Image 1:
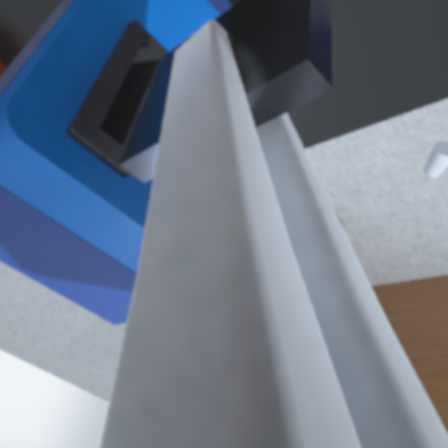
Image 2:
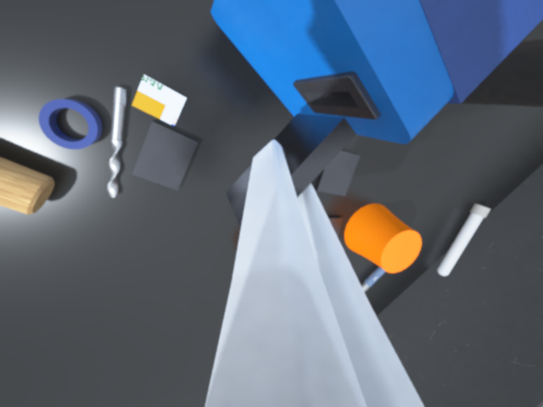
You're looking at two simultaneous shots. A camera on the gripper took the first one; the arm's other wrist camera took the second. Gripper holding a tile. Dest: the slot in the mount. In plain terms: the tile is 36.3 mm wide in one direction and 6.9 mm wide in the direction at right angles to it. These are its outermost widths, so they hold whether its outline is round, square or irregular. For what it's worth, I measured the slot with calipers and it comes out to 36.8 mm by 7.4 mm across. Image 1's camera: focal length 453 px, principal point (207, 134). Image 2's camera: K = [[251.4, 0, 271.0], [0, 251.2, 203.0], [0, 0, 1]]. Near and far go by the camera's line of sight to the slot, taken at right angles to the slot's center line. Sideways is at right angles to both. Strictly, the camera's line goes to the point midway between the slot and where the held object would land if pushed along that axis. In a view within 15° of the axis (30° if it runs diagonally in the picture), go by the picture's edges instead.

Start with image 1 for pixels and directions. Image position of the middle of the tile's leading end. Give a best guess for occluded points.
(153, 114)

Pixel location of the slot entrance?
(133, 89)

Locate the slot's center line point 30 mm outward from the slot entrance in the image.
(213, 34)

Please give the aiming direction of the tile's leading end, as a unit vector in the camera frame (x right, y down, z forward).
[-0.71, 0.38, 0.59]

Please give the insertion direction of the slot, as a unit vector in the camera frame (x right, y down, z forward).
[-0.72, 0.37, 0.59]

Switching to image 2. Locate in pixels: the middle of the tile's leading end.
(322, 121)

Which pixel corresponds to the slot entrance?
(327, 99)

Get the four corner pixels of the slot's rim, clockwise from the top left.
(303, 93), (348, 91), (359, 107), (313, 105)

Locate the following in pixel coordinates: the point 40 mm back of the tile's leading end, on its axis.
(249, 202)

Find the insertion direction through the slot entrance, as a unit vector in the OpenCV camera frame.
[0.68, -0.73, -0.06]

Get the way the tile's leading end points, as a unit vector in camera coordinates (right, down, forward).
[0.67, -0.73, -0.07]

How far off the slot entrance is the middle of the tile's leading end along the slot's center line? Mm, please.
12.8 mm

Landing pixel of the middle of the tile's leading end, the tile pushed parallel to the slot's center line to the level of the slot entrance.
(346, 95)

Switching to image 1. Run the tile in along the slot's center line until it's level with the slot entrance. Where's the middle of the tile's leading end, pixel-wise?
(120, 134)

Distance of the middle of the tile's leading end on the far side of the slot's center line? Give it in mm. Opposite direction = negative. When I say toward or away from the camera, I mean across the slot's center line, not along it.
-13.7

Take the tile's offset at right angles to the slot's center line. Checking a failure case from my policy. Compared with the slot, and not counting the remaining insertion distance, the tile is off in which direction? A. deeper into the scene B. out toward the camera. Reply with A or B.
B

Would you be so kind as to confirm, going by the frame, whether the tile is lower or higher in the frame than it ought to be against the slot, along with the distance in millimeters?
Lower, 7.9 mm

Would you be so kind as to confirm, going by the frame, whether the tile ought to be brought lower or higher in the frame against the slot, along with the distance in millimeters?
Higher, 7.9 mm

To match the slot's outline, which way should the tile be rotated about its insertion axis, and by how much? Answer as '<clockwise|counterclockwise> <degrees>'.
clockwise 2

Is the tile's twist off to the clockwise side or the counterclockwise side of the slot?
counterclockwise
